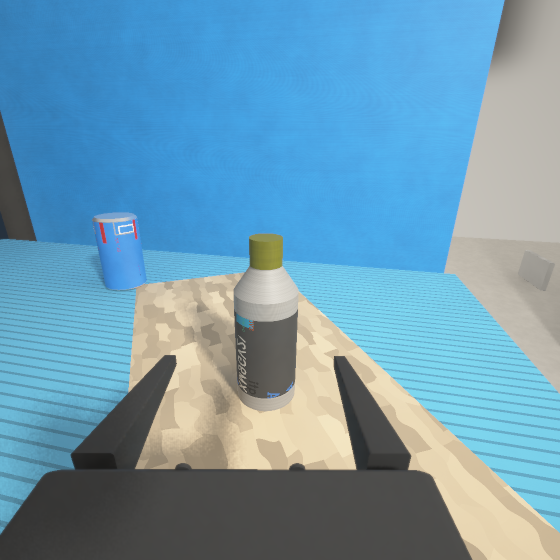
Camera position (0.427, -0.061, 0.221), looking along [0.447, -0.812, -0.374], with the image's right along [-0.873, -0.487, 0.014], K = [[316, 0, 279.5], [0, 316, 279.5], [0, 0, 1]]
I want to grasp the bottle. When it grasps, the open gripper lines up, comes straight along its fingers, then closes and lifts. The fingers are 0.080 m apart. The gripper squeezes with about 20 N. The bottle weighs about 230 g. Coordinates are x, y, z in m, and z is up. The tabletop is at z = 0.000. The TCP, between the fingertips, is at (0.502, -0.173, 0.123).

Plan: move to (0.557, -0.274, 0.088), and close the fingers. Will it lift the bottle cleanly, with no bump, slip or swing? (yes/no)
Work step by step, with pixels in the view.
Open fingertips: (221, 313) and (311, 313)
Their height above the table: 0.088 m
Way in: clear.
The fingers overlap it by 0.025 m from their tips.
Width at the pads: 0.055 m
Once gripped, the pads press on it about 5° from head-on.
Weight: about 230 g
Center of mass: (266, 333)
The pads can hold that.
Answer: yes
